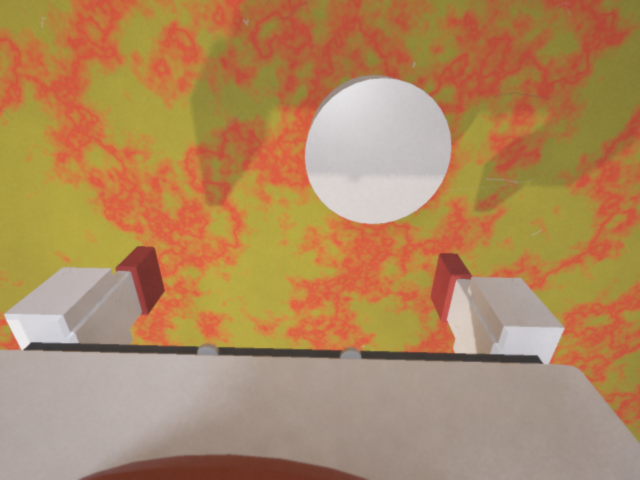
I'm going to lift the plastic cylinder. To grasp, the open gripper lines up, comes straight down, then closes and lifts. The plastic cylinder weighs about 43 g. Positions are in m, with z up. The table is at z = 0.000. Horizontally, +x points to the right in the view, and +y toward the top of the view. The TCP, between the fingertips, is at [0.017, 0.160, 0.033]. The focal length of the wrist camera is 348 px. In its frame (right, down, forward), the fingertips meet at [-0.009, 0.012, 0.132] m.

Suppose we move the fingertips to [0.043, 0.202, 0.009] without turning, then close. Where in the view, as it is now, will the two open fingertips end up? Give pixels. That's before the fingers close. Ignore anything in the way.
[231, 145] and [501, 151]

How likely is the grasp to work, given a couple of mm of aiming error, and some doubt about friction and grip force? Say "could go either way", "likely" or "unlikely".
likely
